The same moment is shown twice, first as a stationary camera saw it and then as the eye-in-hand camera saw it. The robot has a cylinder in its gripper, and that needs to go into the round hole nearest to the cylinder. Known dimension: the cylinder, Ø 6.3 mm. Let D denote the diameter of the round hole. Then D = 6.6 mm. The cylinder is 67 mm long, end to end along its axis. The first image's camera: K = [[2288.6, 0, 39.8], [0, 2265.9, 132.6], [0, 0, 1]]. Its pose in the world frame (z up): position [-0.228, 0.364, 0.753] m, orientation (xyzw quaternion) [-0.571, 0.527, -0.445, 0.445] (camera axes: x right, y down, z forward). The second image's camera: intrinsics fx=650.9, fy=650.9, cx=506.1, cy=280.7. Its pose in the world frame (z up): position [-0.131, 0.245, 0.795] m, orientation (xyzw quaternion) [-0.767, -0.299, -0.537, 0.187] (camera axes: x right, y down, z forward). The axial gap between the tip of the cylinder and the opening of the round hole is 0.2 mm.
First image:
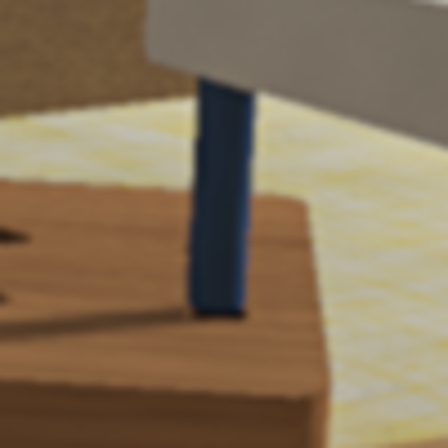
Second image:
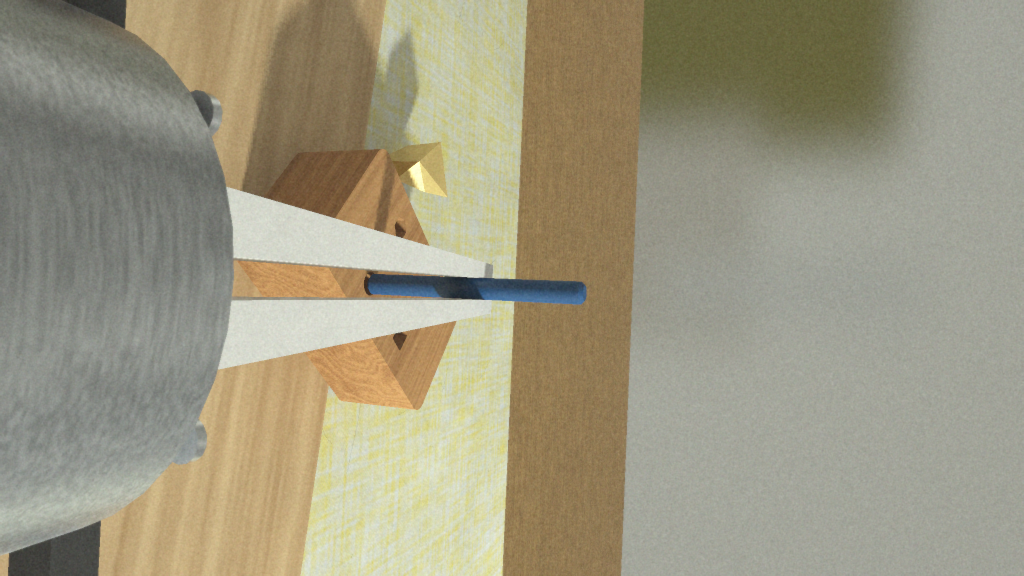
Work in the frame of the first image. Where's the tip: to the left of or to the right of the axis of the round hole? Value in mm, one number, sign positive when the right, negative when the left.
0.0
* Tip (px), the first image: (214, 310)
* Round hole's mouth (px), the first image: (214, 312)
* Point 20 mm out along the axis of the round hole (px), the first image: (225, 125)
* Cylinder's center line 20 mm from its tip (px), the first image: (225, 124)
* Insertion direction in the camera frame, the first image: [-0.04, 0.98, 0.21]
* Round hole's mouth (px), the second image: (370, 283)
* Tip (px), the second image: (370, 283)
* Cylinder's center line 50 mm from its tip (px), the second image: (525, 290)
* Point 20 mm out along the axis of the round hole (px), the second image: (428, 286)
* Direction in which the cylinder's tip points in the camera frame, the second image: [-0.94, -0.04, 0.35]
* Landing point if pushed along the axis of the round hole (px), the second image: (370, 283)
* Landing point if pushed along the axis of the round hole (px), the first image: (214, 312)
